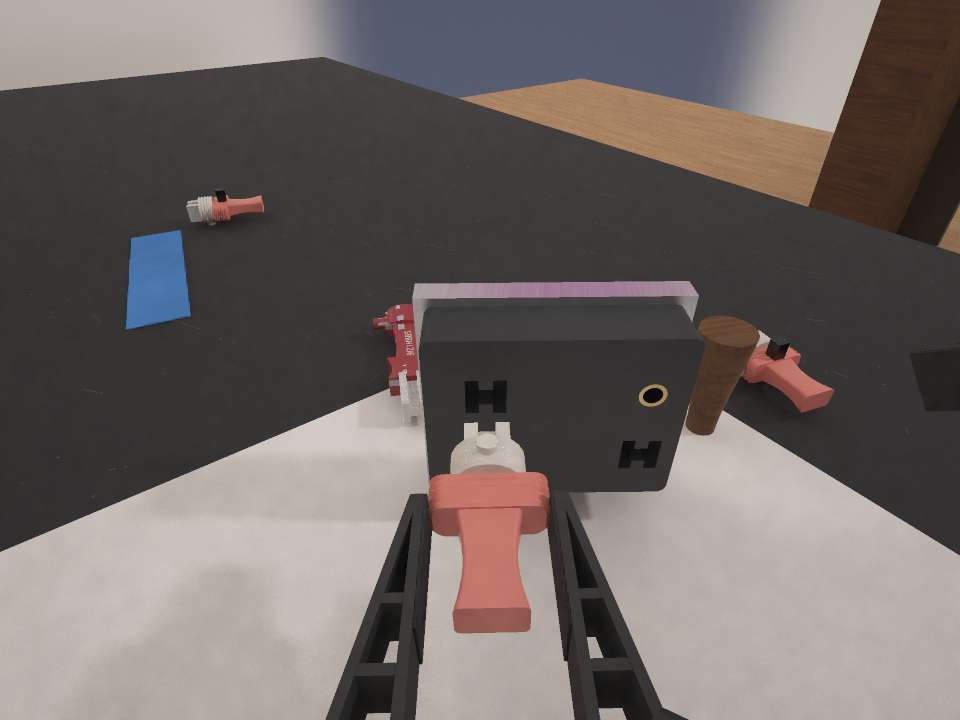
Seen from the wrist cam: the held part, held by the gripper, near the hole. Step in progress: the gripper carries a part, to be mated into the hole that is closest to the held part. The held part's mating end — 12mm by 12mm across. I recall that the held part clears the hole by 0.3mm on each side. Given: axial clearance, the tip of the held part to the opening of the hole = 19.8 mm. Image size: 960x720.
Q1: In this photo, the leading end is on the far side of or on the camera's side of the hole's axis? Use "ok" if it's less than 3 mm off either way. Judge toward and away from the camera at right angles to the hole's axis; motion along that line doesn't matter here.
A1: ok
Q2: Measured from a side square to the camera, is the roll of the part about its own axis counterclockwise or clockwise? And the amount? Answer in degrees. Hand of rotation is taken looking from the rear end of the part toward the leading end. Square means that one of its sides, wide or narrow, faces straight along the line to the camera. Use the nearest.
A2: 0°
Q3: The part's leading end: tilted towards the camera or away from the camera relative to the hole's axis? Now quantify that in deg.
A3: 0°
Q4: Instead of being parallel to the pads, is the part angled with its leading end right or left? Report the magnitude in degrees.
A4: 0°
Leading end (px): [487, 437]
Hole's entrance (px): [485, 397]
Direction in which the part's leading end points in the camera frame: [-0.01, -0.60, 0.80]
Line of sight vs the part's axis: 44°
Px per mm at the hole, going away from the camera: 2.5
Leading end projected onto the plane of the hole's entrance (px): [485, 391]
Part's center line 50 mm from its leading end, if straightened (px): [491, 610]
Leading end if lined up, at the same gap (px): [487, 443]
